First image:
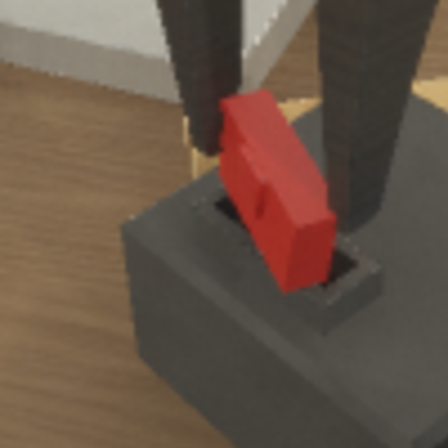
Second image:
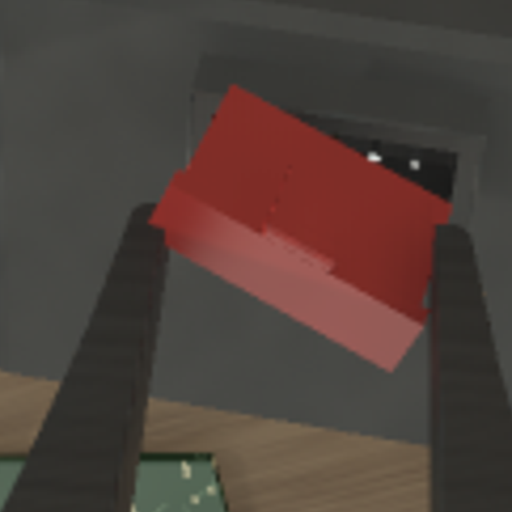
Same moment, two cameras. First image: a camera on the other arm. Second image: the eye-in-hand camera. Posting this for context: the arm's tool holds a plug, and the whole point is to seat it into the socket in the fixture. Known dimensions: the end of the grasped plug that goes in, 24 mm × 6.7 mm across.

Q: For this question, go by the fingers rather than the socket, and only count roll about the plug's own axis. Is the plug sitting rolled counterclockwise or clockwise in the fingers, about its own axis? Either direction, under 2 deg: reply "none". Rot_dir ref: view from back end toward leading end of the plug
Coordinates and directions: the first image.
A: Clockwise
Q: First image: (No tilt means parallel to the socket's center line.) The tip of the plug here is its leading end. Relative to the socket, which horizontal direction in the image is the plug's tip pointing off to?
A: Left
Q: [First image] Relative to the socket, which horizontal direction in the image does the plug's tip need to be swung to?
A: Right
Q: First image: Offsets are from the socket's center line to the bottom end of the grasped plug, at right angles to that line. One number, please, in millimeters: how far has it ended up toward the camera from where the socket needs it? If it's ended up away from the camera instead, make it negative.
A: +1.8 mm
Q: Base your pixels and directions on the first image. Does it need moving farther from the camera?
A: Yes.
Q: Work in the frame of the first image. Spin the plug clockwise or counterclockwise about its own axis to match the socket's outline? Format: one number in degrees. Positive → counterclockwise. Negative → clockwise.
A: 18
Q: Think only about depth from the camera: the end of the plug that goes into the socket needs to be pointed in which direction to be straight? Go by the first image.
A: Toward the camera
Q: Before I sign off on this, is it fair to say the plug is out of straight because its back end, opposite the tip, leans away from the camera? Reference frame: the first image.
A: No
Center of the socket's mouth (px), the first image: [283, 233]
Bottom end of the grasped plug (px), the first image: [270, 226]
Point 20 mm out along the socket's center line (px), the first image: [280, 131]
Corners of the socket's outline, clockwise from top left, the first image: [211, 205], [246, 183], [360, 264], [323, 289]
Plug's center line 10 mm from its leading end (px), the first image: [277, 181]
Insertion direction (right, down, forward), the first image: [0.09, 0.77, 0.63]
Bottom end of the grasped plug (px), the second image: [329, 163]
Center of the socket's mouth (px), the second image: [331, 161]
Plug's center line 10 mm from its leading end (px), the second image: [299, 235]
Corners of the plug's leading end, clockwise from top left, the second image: [233, 81], [453, 203], [424, 245], [209, 125]
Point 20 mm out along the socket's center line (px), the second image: [305, 313]
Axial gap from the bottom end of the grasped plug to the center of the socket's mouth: 3.3 mm
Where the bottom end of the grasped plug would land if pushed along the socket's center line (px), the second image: [333, 141]
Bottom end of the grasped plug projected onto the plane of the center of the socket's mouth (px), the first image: [270, 242]
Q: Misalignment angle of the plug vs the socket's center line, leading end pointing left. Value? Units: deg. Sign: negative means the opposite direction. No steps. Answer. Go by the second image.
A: -9
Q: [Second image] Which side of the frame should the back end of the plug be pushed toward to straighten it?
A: Right
